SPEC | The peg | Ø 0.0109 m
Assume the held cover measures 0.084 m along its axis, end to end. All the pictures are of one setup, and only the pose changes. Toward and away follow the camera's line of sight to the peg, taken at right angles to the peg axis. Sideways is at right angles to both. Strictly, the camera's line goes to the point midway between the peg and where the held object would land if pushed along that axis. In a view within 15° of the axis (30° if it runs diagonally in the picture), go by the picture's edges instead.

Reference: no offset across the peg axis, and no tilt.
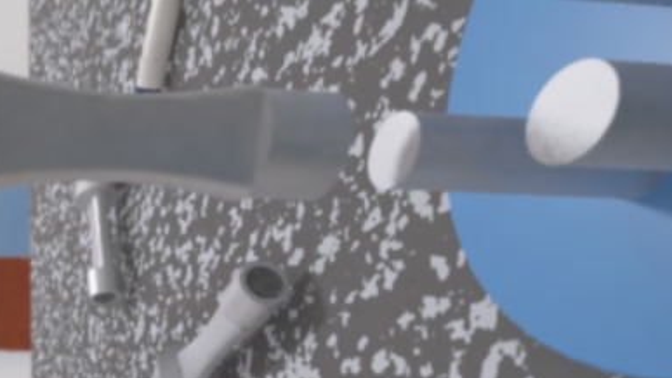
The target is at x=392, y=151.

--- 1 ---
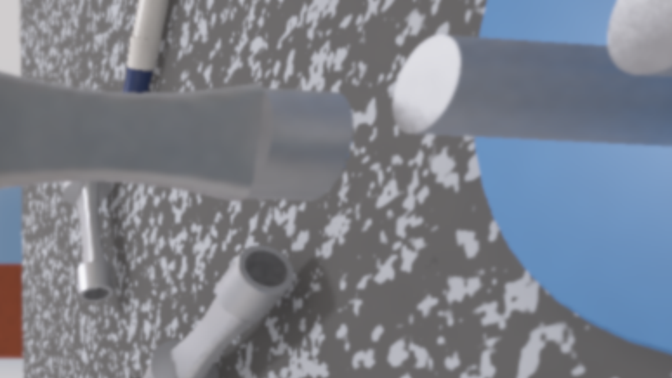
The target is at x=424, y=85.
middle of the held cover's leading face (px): x=321, y=147
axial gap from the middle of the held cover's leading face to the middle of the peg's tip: 1 mm

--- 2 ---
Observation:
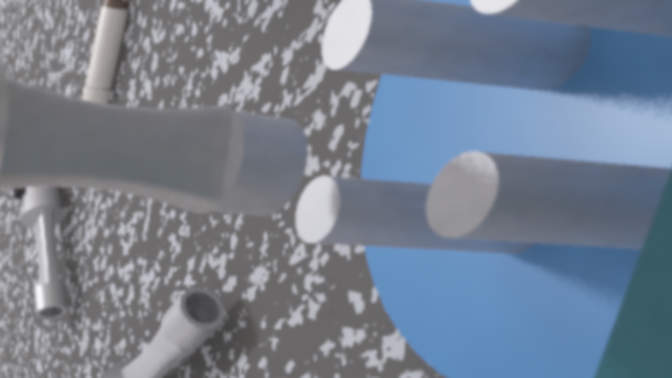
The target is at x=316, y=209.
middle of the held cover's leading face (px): x=274, y=168
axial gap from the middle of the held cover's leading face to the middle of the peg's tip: 10 mm

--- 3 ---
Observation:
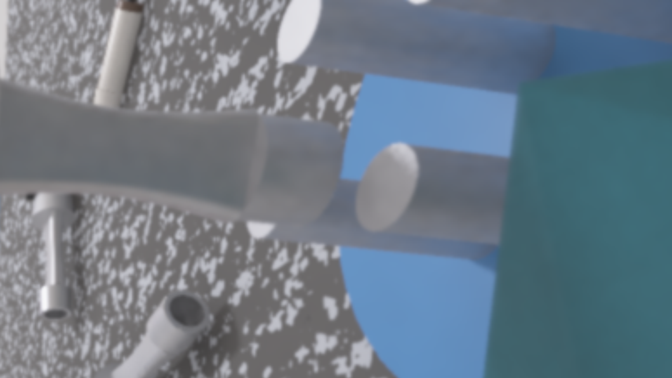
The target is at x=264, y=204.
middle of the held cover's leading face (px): x=311, y=176
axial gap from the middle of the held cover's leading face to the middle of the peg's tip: 0 mm

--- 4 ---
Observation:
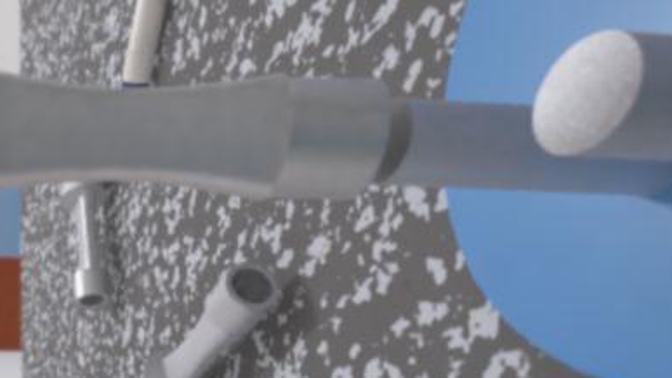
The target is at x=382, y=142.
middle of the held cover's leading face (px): x=362, y=141
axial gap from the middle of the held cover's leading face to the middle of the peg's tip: 3 mm

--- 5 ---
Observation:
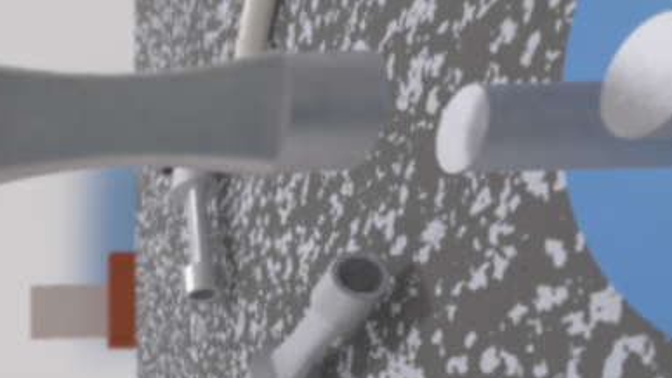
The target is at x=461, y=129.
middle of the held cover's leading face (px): x=360, y=111
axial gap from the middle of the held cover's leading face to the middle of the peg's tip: 13 mm

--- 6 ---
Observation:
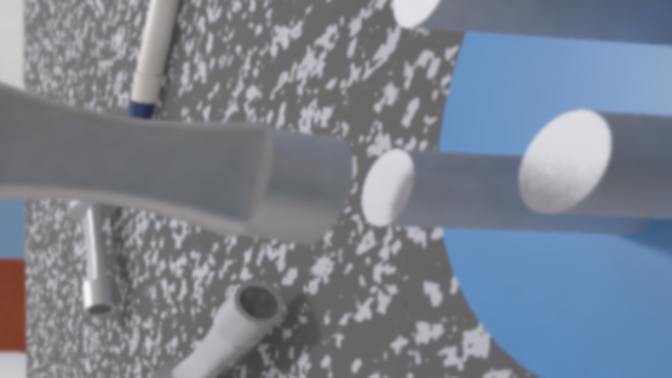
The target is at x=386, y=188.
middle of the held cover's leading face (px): x=321, y=192
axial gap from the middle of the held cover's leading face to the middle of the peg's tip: 11 mm

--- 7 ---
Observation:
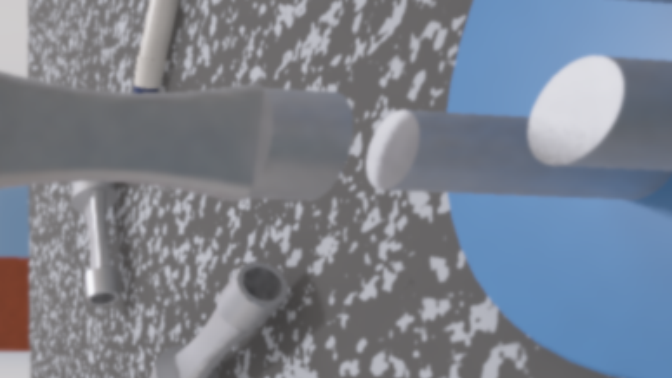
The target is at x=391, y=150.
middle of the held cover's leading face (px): x=321, y=147
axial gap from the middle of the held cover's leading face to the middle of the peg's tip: 10 mm
